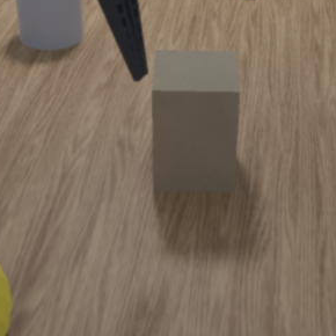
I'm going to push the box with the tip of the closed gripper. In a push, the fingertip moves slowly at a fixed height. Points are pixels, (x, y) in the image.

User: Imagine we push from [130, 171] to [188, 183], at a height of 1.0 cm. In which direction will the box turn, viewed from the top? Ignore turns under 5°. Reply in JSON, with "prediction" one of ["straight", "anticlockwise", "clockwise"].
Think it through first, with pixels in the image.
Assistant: In the image, it goes mostly right.
The center of mass is at [194, 120]. Projected to the push's height, it's at [193, 157].
The push's line passes below the center of mass.
Pushing right, below the center of mass, turns it counterclockwise.
Answer: {"prediction": "anticlockwise"}
